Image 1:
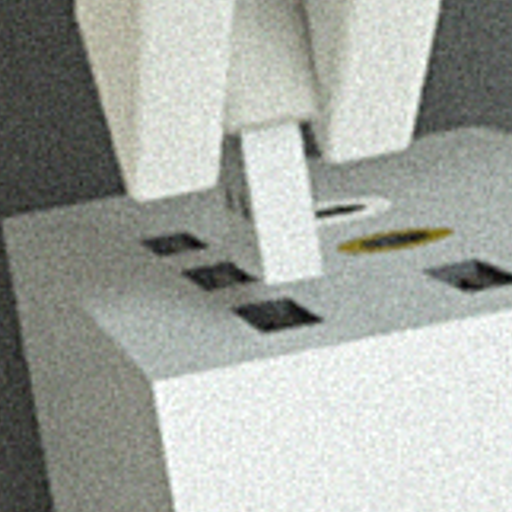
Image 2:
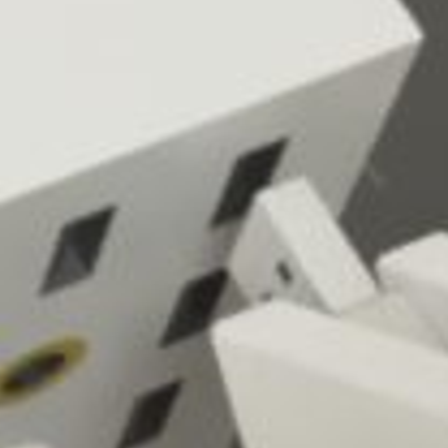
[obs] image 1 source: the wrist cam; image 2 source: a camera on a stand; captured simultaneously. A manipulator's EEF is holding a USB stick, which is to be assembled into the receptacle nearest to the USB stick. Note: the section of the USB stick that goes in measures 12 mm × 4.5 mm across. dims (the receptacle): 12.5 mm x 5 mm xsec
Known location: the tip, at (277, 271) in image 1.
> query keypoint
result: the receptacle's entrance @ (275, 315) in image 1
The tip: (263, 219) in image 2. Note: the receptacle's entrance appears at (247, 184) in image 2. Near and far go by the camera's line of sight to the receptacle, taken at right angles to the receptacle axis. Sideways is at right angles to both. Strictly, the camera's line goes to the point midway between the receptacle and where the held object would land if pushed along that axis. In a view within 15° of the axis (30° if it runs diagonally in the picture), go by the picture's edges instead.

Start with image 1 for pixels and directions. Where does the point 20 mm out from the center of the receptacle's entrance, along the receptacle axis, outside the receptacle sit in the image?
(231, 60)

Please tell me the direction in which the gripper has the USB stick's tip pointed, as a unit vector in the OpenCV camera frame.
[0.18, 0.98, 0.09]

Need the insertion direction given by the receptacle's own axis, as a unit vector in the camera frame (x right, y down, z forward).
[0.18, 0.98, 0.09]

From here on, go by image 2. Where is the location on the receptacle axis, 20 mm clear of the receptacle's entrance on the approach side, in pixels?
(382, 393)

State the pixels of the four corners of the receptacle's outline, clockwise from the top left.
(237, 155), (291, 134), (258, 211), (205, 232)

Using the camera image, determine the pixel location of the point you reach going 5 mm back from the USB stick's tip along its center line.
(296, 271)

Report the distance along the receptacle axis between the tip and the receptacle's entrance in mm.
3.4 mm

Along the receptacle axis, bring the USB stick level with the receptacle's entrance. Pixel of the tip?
(241, 185)

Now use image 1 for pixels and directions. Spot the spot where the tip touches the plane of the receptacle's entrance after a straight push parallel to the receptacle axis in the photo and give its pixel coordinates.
(284, 314)

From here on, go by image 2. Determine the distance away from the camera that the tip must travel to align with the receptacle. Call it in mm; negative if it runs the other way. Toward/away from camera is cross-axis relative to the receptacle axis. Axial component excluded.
0.5

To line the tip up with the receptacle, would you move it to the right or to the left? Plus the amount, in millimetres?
right, 0.5 mm

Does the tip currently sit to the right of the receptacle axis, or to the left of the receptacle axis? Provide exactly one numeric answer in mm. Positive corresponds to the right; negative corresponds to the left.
-0.5

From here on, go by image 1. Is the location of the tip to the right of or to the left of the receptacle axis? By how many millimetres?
right, 0.7 mm

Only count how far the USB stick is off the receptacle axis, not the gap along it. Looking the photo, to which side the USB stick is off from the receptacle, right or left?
Right
